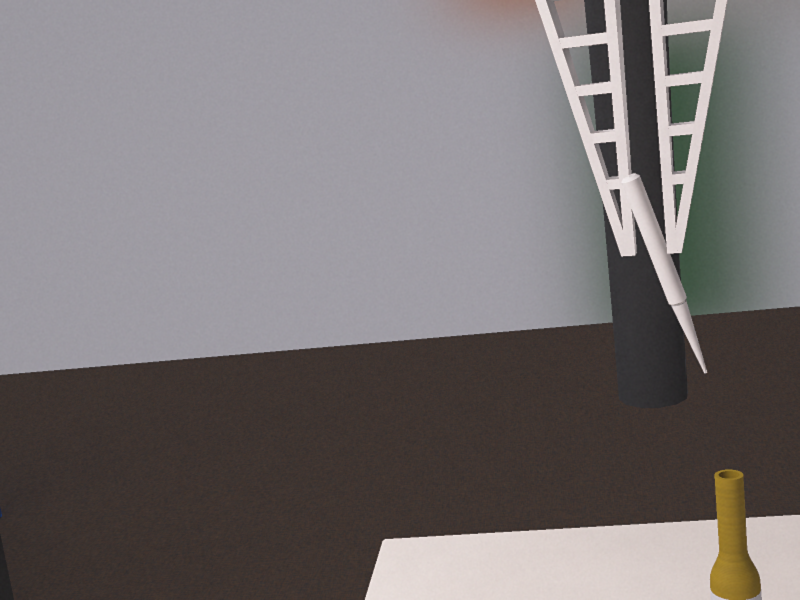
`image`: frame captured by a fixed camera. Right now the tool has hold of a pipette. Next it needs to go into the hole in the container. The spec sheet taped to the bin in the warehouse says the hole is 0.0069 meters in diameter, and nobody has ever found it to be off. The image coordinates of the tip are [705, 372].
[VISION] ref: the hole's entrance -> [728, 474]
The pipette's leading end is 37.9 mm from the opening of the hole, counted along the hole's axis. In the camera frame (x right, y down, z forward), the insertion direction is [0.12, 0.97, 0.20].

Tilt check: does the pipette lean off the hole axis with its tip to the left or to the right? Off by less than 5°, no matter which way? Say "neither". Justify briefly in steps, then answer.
Tip at [705, 372]
50 mm back along its center line: [653, 237]
If it were straight, that would be at [696, 223]
The difference has a component of 43.9 px to the left
At about 3.22 px/mm, that's 43.9 / 3.22 = 13.6 mm
Its back end leans asin(13.6 / 50) = 16° that way, so its tip points to the right
Answer: right
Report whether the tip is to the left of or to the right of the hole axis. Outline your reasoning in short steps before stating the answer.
Tip at [705, 372], hole at [728, 474]
Gap along the axis ≈ 37.9 mm
Pushed straight in, it lands at [712, 479]
Its miss has a component of 16.8 px to the left
Scale that way ≈ 3.07 px/mm
Offset = 16.8 / 3.07 = 5.5 mm
Answer: left
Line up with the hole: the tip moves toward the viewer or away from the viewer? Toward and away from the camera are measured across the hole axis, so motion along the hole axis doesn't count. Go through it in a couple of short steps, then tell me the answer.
Tip at [705, 372], hole at [728, 474]
Gap along the axis ≈ 37.9 mm
Pushed straight in, it lands at [712, 479]
Its miss has a component of 5.0 px toward the viewer
Scale that way ≈ 1.14 px/mm
Offset = 5.0 / 1.14 = 4.4 mm
Answer: away
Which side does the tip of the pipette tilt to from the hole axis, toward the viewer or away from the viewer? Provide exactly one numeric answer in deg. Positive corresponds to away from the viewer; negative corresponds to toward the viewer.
8
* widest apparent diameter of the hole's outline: 21 px
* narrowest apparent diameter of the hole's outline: 8 px
